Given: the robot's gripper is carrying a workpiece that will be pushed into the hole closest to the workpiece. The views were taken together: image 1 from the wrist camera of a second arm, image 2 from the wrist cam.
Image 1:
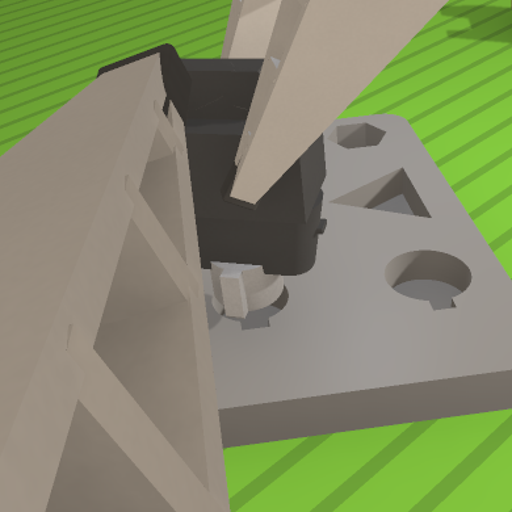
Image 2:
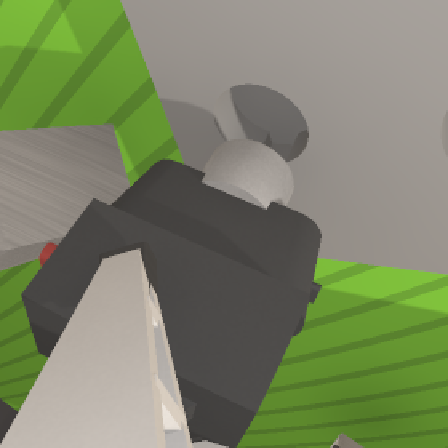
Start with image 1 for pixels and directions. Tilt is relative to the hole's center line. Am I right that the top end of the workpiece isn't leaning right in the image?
Yes

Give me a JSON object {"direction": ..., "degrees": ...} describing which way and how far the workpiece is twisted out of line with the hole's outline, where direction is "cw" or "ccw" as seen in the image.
{"direction": "cw", "degrees": 23}

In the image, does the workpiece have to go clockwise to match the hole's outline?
No.

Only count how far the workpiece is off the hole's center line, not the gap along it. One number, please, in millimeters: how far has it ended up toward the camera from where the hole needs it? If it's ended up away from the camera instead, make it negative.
+7 mm
